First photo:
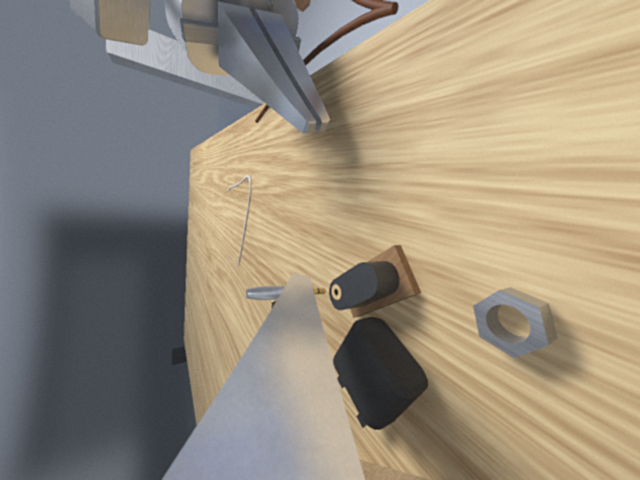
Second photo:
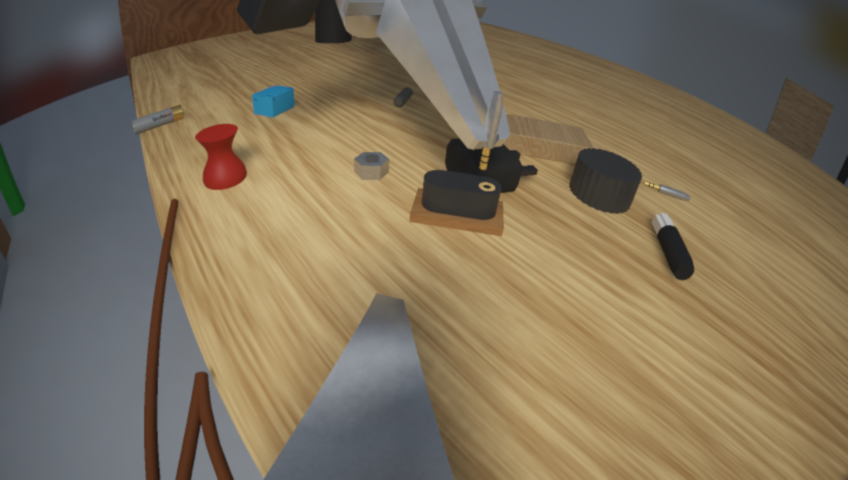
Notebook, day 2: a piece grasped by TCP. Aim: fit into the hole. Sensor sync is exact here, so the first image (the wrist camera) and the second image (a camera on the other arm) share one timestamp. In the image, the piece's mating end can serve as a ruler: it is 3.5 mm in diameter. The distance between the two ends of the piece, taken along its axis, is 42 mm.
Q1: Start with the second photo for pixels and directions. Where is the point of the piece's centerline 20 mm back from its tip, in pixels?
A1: x=489, y=134
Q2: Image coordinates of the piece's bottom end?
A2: x=482, y=168
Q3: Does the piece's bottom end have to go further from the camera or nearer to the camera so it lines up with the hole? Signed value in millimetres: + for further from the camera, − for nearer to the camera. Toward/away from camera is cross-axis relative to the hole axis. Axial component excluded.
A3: +1
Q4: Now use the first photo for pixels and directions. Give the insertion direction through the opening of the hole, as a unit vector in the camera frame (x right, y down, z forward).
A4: [0.83, 0.01, 0.56]
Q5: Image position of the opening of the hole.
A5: x=336, y=292
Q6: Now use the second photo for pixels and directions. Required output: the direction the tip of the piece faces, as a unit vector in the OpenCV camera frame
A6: [-0.08, 0.72, 0.69]
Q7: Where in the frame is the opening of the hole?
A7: x=486, y=186
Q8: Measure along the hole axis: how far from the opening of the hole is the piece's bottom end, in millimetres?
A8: 10 mm
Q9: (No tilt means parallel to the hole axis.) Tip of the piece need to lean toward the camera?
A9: Yes
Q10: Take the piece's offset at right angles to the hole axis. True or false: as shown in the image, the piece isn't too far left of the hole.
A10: False
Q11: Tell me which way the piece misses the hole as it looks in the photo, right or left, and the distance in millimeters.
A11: Left, 4 millimeters
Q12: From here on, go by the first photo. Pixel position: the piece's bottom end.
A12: x=324, y=290
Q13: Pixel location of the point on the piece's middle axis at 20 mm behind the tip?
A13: x=290, y=292
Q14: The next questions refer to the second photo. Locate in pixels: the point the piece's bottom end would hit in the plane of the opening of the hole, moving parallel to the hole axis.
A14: x=479, y=186
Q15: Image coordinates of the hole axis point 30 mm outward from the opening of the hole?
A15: x=496, y=134
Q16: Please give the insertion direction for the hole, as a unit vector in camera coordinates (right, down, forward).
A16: [-0.08, 0.78, 0.62]
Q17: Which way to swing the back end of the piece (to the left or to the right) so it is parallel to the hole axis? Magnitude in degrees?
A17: 2° left
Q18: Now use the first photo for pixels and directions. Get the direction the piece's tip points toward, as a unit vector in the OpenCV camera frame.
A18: [0.86, 0.07, 0.50]
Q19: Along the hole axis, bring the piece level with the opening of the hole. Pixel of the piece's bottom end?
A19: x=339, y=288
